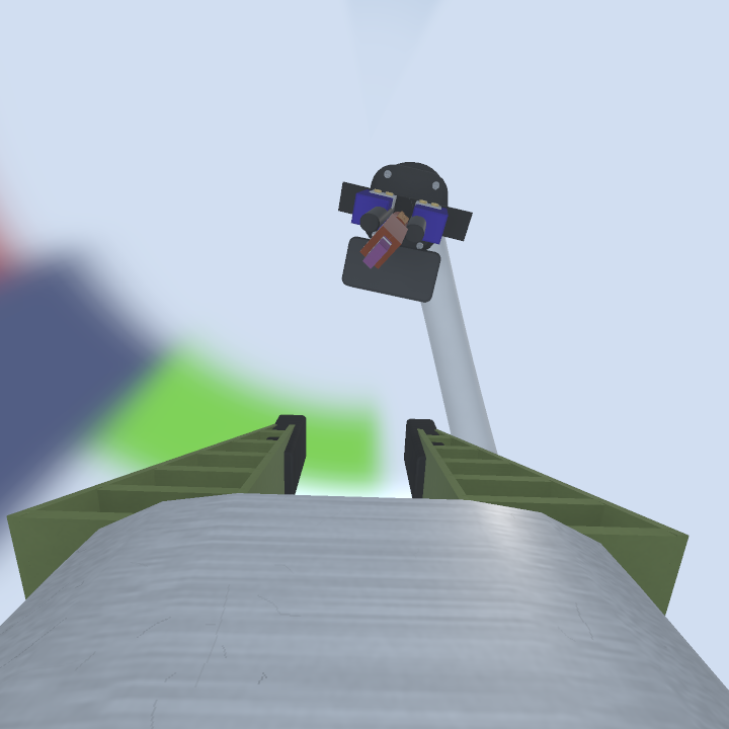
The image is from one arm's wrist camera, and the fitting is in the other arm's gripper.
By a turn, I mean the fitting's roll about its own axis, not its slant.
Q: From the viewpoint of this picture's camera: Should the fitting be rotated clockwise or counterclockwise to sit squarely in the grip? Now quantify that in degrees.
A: Counterclockwise, 30.1°
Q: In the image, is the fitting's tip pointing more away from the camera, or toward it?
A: Toward
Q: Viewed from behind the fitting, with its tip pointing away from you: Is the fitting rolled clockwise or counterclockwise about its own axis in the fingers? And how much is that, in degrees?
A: Counterclockwise, 30.1°
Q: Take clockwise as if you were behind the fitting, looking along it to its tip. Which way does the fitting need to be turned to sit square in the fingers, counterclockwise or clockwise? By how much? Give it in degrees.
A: Clockwise, 30.1°
